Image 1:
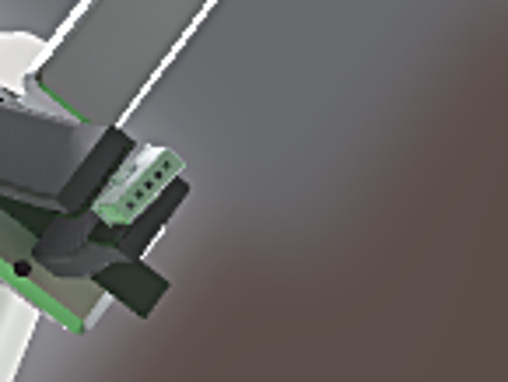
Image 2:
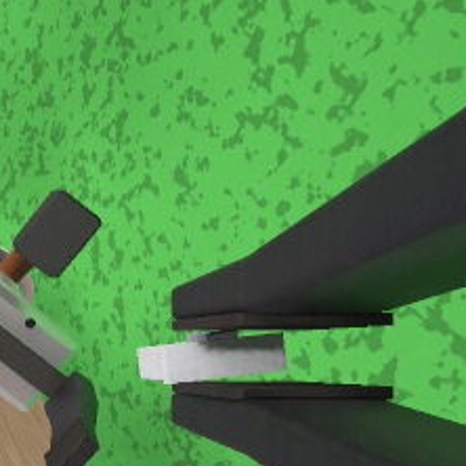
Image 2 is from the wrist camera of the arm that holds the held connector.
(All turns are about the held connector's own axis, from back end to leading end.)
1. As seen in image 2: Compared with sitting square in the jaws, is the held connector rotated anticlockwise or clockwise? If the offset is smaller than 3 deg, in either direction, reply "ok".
anticlockwise

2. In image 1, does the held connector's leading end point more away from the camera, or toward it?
toward

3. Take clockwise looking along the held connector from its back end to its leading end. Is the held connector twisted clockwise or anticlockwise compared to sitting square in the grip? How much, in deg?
6.8 deg anticlockwise
